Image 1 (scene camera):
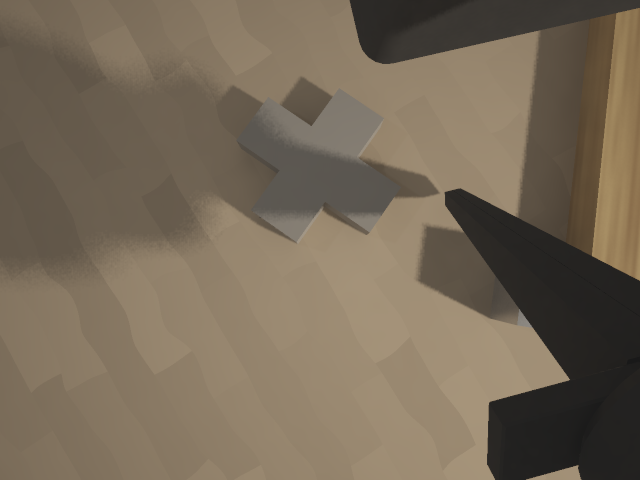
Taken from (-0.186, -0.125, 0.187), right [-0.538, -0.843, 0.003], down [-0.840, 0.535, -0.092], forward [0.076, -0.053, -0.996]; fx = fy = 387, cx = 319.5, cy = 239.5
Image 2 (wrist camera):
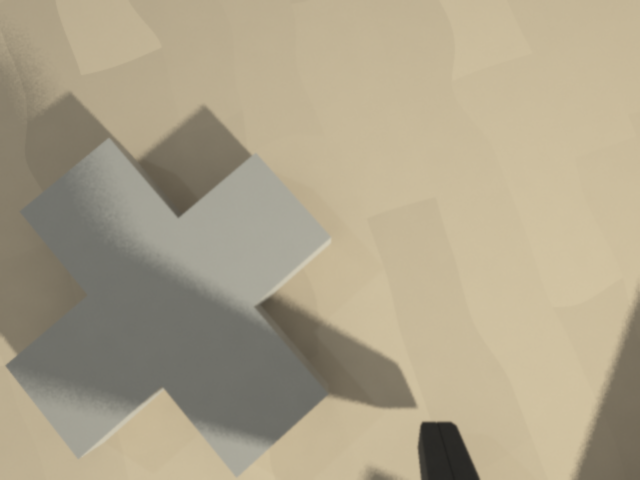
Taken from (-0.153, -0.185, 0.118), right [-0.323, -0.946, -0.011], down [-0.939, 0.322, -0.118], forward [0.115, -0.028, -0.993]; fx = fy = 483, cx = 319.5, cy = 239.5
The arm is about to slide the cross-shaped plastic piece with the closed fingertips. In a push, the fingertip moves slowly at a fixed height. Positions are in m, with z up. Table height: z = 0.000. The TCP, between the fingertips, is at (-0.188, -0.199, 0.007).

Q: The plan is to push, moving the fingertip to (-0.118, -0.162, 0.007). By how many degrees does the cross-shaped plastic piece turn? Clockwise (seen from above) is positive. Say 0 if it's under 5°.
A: -38

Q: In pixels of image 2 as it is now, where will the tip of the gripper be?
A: (181, 186)
